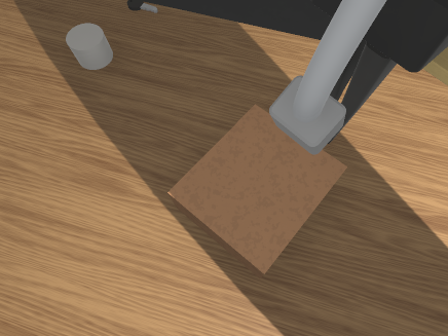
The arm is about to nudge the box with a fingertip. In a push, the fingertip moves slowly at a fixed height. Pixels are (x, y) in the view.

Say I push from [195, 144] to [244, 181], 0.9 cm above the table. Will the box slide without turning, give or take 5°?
Yes

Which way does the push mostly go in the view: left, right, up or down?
right
